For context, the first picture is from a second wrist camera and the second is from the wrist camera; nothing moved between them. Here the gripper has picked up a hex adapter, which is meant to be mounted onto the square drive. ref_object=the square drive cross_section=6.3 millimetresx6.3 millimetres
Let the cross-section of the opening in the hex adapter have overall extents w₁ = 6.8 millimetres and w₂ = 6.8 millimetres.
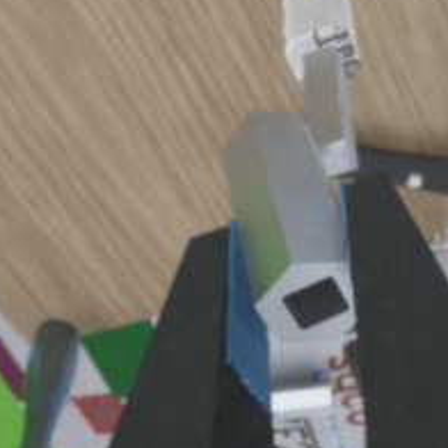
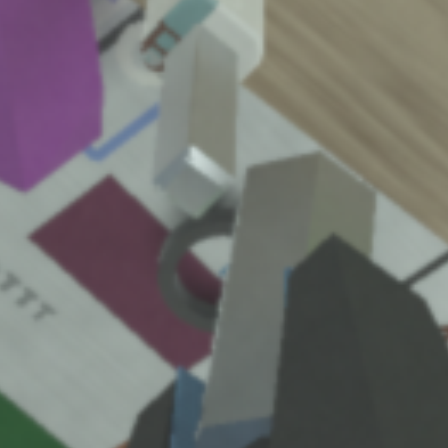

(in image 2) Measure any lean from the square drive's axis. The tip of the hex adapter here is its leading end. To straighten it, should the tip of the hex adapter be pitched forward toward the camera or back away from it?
The tip should be pitched back away from the camera.

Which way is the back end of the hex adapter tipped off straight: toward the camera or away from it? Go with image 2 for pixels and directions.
The back end is tipped away from the camera.

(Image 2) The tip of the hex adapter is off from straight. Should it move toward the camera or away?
away

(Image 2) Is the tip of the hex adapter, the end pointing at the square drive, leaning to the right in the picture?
Yes

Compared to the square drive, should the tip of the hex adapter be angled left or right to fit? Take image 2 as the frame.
Left.

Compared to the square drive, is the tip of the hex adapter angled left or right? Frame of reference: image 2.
Right.

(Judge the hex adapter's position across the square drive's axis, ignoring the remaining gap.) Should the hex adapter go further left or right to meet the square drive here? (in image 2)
left
